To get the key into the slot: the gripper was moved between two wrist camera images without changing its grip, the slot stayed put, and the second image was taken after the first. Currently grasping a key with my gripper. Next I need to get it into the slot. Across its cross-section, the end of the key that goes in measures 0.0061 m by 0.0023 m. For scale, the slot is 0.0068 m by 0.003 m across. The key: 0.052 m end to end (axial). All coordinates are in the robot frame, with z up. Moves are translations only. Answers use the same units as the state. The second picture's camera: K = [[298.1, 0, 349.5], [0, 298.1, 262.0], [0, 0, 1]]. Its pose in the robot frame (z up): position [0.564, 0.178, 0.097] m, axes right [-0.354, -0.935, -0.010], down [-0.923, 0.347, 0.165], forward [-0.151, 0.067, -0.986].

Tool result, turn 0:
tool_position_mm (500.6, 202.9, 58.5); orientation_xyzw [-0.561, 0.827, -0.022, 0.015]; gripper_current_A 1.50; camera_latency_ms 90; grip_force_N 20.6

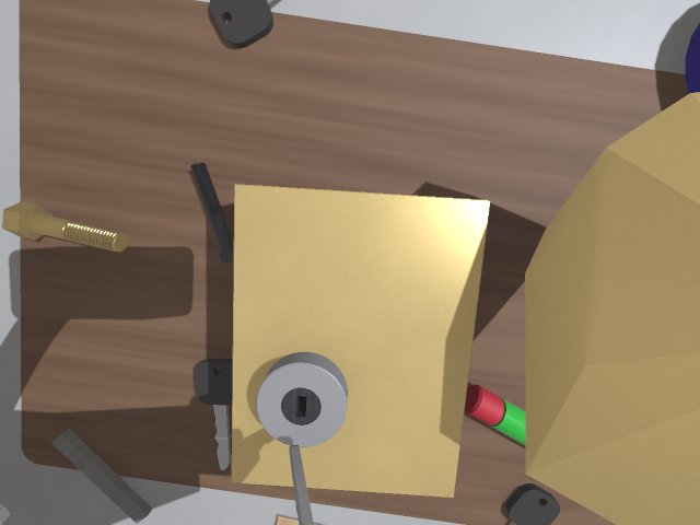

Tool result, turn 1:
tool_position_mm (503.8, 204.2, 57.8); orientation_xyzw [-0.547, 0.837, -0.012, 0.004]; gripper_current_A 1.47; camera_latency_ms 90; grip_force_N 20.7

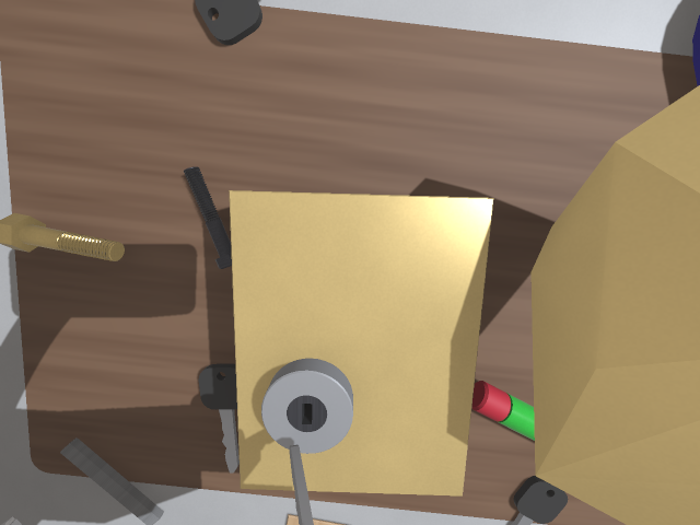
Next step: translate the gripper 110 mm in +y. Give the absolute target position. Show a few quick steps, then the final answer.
Now at (503.8, 204.2, 57.8)
Move by (0.0, 110.0, 0.0)
x: 503.8 + 0.0 = 503.8
y: 204.2 + 110.0 = 314.2
z: 57.8 + 0.0 = 57.8
Final answer: (503.8, 314.2, 57.8)

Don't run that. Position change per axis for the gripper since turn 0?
(3.2, 1.3, -0.7)

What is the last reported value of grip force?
20.7 N
